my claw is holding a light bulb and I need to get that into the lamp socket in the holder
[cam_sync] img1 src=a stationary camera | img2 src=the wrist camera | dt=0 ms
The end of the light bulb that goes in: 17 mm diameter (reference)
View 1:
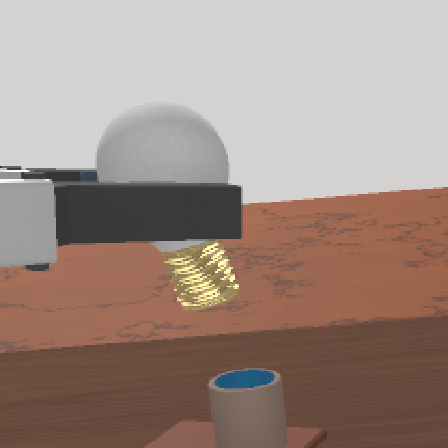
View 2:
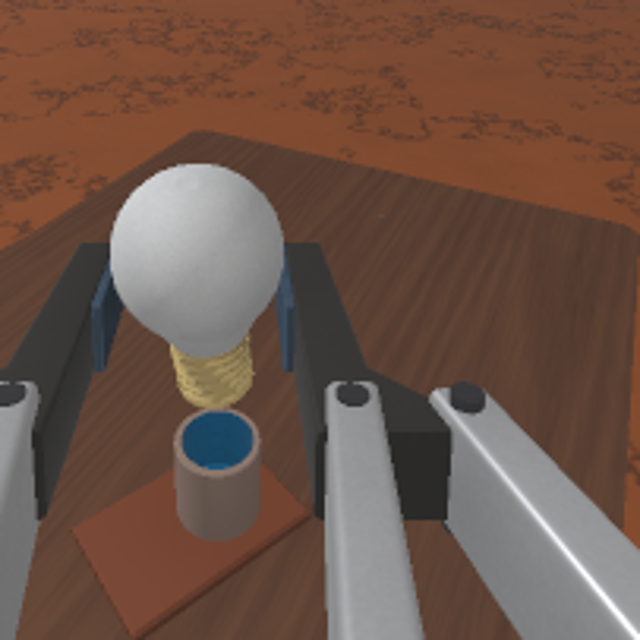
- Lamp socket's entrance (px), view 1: (244, 379)
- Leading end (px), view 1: (211, 300)
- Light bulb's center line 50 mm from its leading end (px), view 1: (145, 118)
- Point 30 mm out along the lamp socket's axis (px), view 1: (232, 276)
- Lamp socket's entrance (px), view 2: (217, 439)
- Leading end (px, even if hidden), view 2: (215, 376)
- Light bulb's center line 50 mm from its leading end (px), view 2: (190, 199)
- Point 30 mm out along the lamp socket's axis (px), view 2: (216, 335)
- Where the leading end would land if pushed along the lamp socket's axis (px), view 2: (216, 463)
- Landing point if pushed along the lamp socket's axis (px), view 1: (221, 385)
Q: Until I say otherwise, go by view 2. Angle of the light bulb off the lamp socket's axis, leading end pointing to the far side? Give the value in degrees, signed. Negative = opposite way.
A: 11
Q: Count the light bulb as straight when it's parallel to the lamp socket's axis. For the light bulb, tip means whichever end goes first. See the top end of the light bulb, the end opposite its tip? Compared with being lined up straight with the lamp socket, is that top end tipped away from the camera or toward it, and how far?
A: Toward the camera, 11 degrees.
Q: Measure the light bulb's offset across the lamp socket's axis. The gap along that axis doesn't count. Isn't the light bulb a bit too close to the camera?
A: Yes
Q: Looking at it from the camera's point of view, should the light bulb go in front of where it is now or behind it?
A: behind
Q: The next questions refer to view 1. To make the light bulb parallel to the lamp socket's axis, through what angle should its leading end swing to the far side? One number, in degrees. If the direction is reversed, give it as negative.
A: -1
